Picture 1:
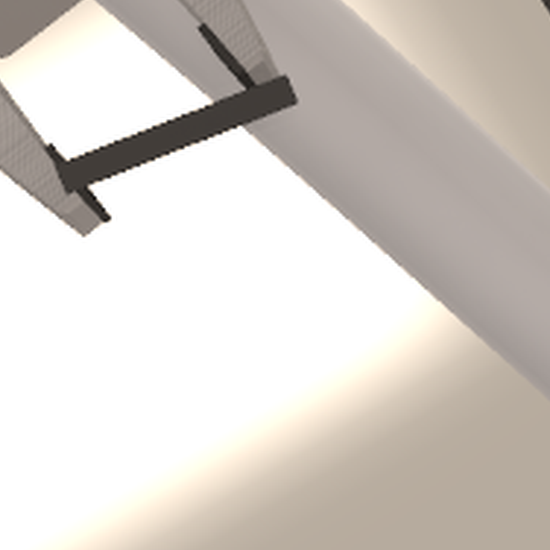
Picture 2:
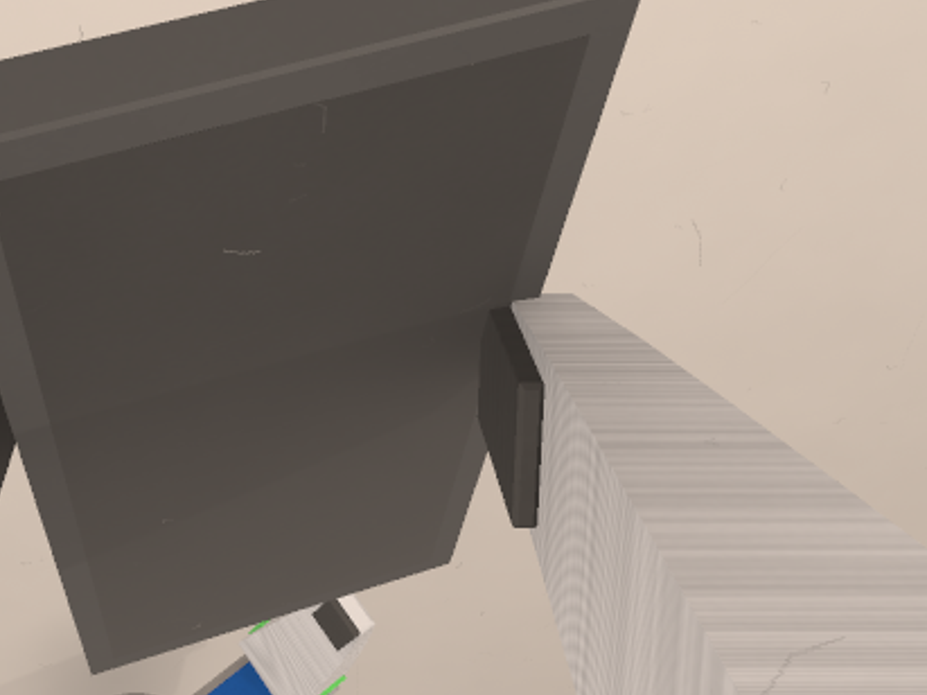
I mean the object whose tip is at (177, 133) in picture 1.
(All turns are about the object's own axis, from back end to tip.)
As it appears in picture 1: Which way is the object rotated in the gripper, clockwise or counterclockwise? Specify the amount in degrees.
clockwise, 16.9 degrees
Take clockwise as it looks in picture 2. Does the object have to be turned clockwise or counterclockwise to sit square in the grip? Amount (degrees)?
clockwise, 16.9 degrees
